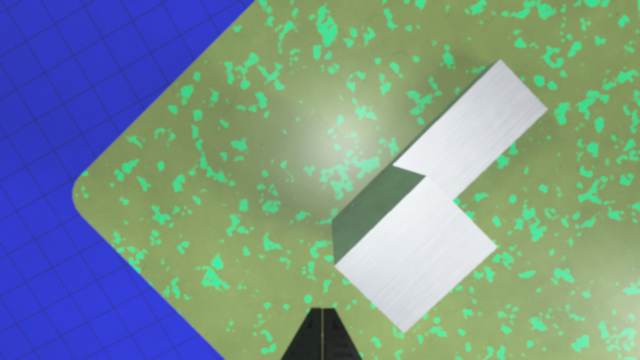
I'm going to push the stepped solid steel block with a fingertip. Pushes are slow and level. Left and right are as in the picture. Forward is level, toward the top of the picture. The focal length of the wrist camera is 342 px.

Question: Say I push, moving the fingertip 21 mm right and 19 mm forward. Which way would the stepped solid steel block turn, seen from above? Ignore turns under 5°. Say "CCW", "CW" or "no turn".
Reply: no turn
